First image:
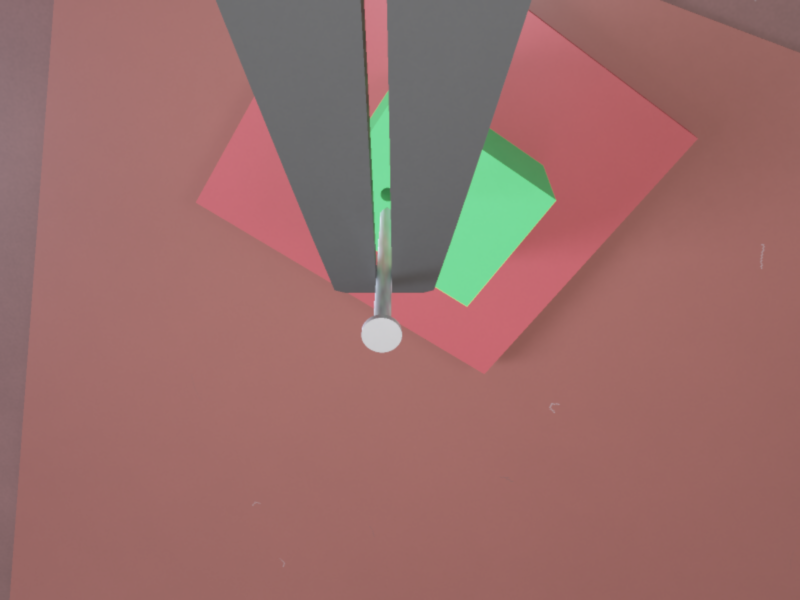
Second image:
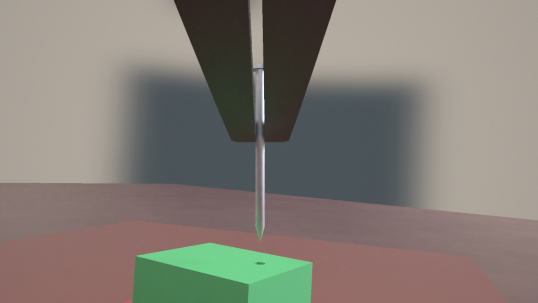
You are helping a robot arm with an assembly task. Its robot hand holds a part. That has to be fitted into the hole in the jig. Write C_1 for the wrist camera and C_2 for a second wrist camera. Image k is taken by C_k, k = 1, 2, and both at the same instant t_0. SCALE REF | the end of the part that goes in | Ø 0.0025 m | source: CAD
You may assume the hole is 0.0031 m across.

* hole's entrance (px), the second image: (259, 263)
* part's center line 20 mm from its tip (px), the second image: (260, 168)

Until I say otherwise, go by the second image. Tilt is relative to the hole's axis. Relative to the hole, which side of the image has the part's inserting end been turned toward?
Right

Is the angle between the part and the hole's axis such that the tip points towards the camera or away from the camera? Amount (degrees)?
1° away

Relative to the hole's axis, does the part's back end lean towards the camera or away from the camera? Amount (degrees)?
1° towards
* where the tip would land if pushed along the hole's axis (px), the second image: (258, 262)
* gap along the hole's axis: 6 mm
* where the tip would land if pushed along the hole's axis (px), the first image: (389, 196)
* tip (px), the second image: (260, 240)
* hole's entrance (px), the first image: (387, 194)
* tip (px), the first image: (387, 207)

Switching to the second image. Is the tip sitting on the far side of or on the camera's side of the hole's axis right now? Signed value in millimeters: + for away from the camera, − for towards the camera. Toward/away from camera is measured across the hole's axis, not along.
0
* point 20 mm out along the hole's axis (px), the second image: (263, 190)

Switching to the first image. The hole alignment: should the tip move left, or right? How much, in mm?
0 mm
